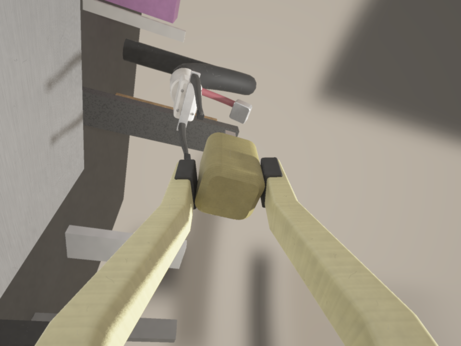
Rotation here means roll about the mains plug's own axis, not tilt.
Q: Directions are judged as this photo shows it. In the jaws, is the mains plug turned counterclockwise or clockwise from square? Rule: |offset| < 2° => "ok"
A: Clockwise
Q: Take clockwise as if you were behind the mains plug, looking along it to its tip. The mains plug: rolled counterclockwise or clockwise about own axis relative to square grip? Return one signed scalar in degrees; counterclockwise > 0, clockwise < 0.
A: -19
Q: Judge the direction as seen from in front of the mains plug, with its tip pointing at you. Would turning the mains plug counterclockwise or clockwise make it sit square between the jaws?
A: Clockwise
